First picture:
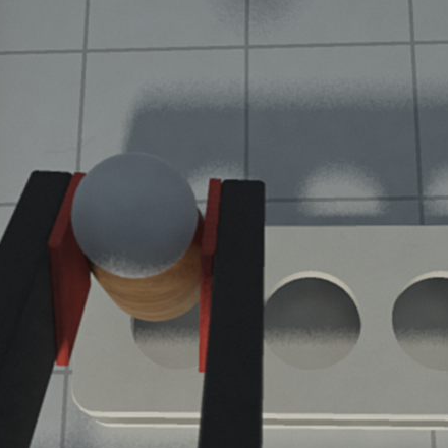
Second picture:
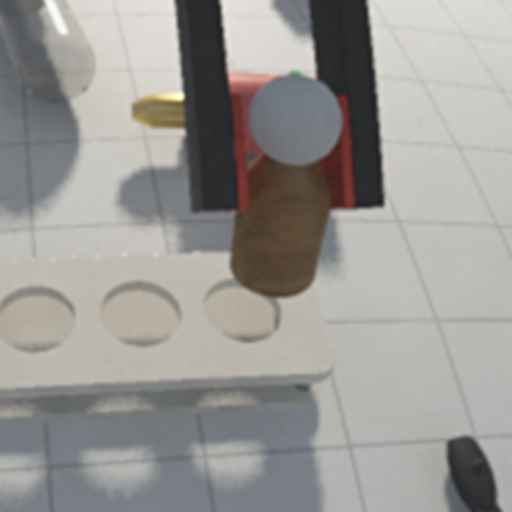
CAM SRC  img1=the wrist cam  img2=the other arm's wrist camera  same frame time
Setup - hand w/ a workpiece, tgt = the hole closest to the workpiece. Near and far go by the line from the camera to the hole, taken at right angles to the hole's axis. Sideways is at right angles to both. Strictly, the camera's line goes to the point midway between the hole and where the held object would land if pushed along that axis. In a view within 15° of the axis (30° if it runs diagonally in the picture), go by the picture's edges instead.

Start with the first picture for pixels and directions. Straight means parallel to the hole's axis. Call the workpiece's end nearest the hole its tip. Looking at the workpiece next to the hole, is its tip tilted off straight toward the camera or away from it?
Its tip is tilted off away from the camera.
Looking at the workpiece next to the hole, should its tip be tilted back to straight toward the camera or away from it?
Its tip should be tilted back toward the camera.
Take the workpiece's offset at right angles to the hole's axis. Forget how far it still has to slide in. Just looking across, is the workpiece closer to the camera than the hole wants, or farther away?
farther away
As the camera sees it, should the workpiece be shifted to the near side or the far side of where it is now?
the near side
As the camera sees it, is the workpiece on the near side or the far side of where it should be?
the far side
